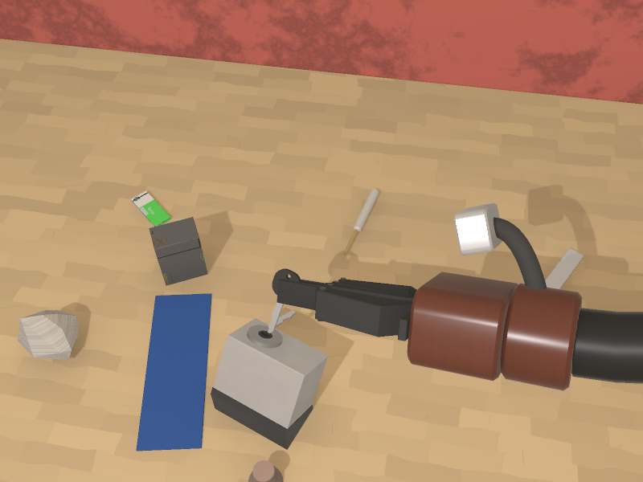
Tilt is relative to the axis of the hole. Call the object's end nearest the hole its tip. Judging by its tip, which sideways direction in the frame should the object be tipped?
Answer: Right

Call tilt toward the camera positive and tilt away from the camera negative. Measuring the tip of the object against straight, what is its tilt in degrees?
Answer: +6°

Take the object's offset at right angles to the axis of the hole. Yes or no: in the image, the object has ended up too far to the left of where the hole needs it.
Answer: No

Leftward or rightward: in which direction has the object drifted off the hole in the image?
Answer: Rightward

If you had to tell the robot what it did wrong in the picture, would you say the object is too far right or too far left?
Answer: I'd say it's too far right.
